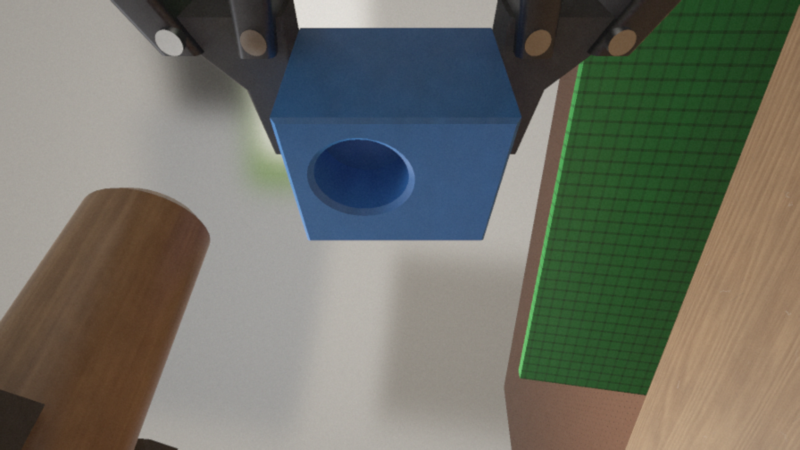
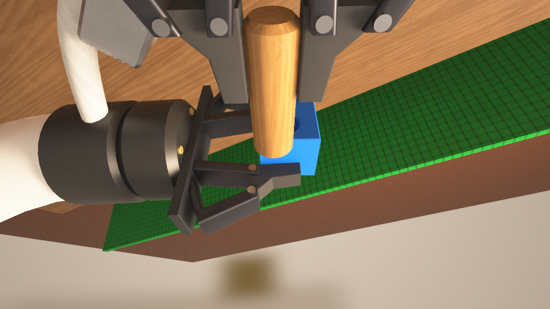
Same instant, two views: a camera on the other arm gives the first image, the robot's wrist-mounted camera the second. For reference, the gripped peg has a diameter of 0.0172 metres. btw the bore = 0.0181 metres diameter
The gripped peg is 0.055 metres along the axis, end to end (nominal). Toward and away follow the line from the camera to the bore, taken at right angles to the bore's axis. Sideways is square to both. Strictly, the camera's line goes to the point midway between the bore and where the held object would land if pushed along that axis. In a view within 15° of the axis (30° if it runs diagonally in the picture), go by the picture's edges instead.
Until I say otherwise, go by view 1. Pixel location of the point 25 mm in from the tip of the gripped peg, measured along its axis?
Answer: (69, 385)

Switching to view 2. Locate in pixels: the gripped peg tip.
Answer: (273, 146)

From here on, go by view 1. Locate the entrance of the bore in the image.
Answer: (361, 181)

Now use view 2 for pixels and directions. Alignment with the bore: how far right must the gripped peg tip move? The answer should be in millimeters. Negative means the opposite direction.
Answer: 4.9

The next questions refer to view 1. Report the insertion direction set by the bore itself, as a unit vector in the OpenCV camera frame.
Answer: [0.00, -0.79, 0.61]

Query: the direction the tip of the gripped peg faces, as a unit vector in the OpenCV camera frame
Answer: [0.00, -0.79, 0.61]

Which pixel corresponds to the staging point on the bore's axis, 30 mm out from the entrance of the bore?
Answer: (349, 333)

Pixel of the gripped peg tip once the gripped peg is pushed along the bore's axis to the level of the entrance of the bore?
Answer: (184, 158)

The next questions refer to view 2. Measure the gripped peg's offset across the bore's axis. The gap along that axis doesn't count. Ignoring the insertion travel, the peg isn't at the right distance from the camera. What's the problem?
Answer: It's too close to the camera.

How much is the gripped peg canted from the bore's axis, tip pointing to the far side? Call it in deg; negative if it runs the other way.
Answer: 0

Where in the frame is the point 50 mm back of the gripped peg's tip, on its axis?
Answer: (271, 33)

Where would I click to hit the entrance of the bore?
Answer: (283, 122)

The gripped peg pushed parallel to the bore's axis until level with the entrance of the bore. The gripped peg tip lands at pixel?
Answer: (273, 165)

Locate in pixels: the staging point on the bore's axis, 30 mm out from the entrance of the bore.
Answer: (284, 75)

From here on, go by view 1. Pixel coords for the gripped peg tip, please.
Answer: (154, 217)

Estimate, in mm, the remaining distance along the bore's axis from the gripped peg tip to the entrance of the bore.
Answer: 13.7 mm
